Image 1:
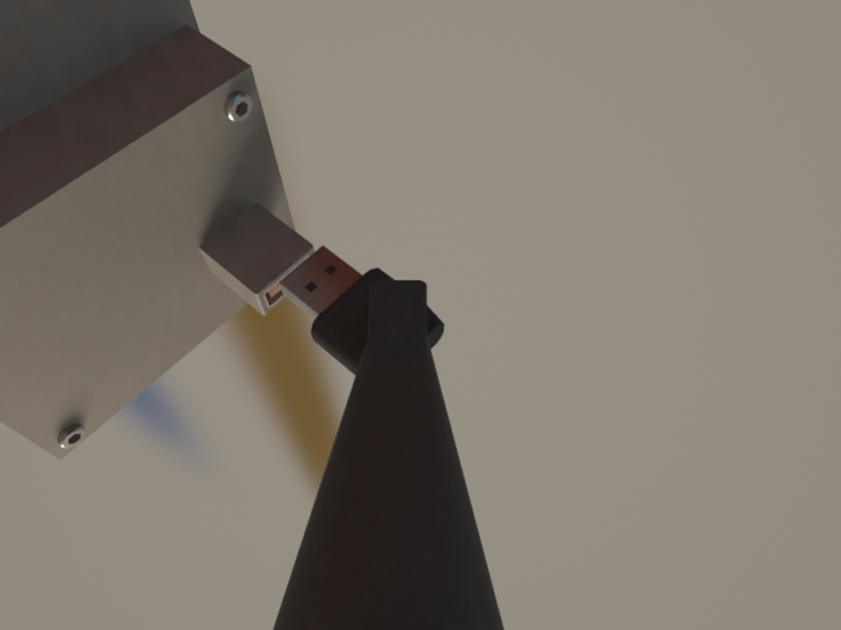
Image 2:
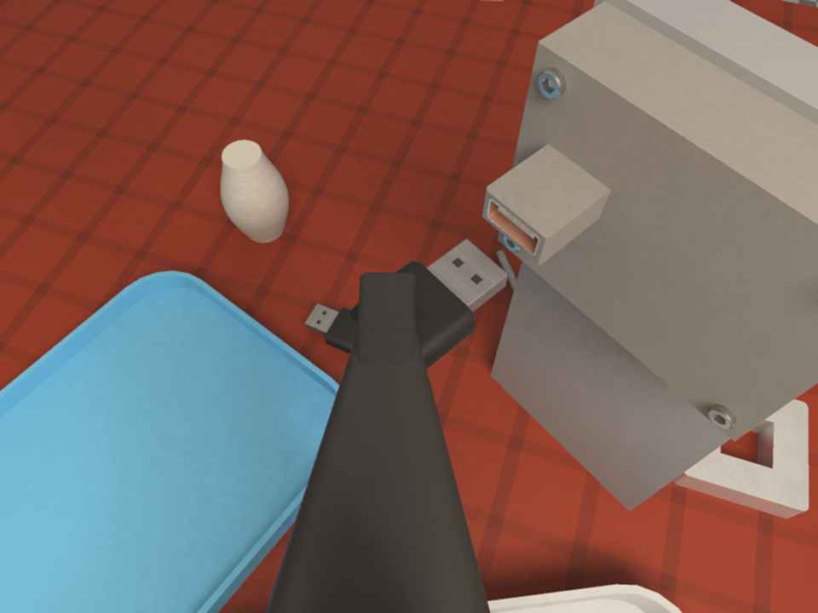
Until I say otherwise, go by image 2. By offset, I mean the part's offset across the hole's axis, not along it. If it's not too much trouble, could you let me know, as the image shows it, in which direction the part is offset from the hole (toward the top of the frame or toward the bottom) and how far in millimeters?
Toward the bottom of the frame, 2.5 mm
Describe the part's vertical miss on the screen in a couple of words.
Too far down
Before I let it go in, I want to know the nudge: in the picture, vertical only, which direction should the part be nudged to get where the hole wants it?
Up
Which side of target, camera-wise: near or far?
Far.
